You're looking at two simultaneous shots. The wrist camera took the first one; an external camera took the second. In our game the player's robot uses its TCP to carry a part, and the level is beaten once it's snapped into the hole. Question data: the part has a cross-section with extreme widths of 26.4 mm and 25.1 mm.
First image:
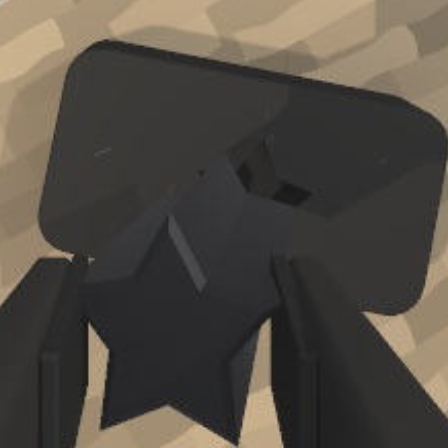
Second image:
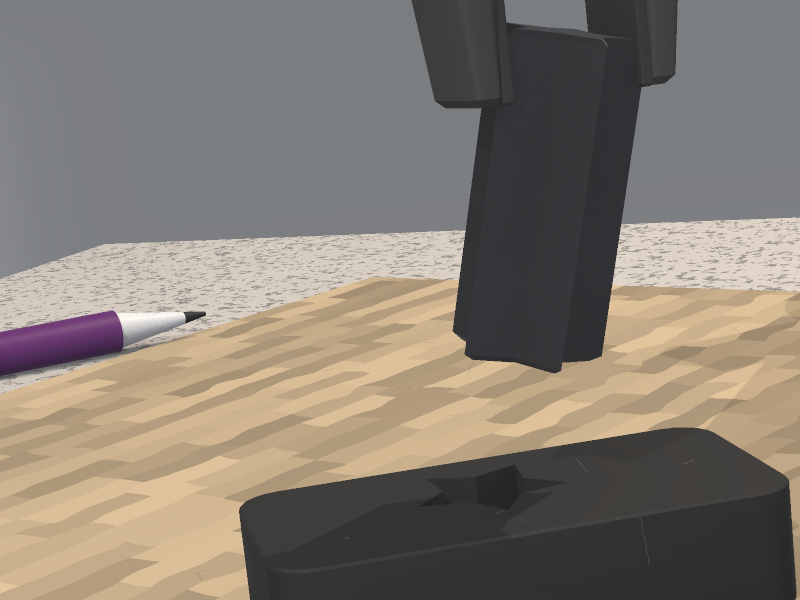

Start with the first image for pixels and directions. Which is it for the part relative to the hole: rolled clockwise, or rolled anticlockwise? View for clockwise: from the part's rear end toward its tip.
Anticlockwise
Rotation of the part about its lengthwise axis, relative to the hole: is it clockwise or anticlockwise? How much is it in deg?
Anticlockwise, 11°
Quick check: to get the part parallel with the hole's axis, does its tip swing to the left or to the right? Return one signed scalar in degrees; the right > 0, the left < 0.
-9
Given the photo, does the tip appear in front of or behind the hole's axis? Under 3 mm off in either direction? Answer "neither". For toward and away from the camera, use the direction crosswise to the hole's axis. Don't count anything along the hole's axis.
In front
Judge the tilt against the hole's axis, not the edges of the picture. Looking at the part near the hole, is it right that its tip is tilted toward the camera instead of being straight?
No
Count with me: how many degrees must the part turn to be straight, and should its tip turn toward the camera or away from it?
9 degrees, toward the camera.
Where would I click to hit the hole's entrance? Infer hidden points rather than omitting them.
(251, 201)
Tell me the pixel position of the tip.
(224, 224)
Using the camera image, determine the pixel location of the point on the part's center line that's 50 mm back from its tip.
(175, 321)
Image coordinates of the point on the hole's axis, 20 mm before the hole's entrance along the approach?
(262, 234)
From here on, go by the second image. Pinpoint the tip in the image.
(521, 354)
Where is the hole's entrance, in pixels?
(486, 488)
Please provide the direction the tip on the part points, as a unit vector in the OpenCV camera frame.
[-0.12, 0.97, 0.21]
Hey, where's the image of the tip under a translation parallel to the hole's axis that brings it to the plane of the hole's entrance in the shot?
(534, 482)
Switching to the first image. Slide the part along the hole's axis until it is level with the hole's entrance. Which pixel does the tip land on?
(217, 188)
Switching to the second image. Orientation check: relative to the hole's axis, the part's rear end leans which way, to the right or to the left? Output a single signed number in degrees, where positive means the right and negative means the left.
13
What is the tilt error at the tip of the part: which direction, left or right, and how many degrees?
Left, 13°
